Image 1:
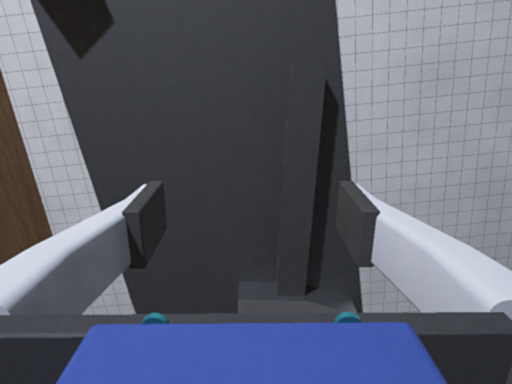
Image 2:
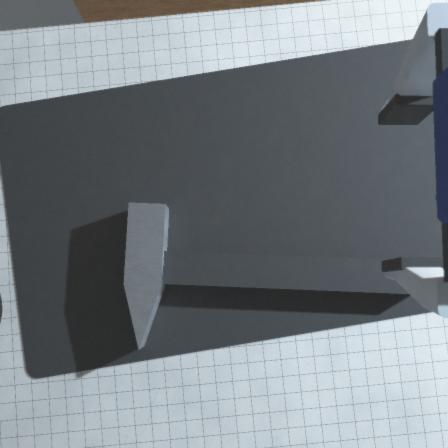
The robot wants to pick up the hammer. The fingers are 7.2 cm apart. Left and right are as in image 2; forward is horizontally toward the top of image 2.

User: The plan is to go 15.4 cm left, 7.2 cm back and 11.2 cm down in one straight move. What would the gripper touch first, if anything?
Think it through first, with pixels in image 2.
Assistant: Path of the gripper's tip: (399, 192) to (138, 319)
Height above the table: 15.4 cm to 4.1 cm
Nothing is in the way.
Answer: Nothing
